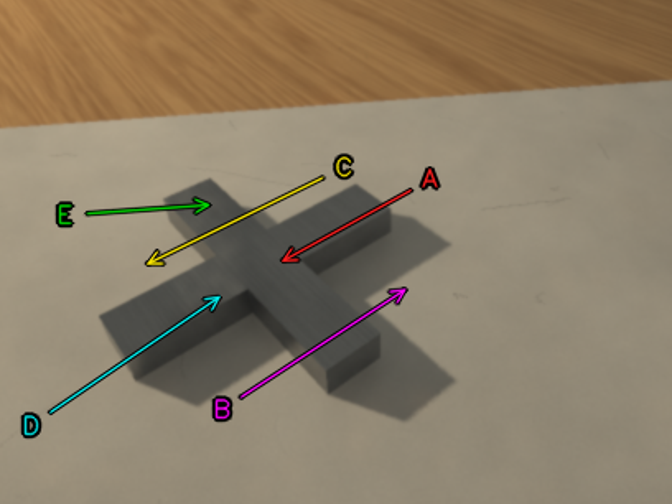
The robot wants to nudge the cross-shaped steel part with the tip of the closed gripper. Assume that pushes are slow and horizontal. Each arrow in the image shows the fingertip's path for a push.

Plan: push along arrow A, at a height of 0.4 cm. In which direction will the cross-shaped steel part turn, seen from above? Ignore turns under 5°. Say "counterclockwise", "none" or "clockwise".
none
